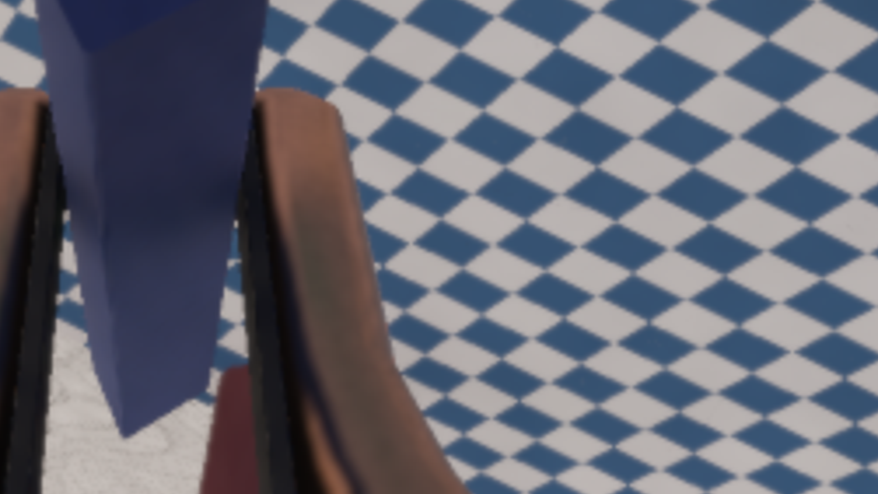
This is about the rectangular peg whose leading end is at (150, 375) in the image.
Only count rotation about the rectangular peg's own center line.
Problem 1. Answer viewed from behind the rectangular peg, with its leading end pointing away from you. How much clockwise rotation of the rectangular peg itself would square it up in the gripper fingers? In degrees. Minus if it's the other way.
+27
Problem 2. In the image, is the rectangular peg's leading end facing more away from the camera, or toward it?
Away
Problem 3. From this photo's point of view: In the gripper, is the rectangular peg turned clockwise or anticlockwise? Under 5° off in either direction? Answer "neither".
Anticlockwise
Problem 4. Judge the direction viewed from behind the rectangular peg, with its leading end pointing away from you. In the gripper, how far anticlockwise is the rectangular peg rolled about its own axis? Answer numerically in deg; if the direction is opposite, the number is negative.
+27
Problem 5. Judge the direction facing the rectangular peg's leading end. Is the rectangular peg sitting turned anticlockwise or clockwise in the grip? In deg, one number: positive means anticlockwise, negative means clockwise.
-27
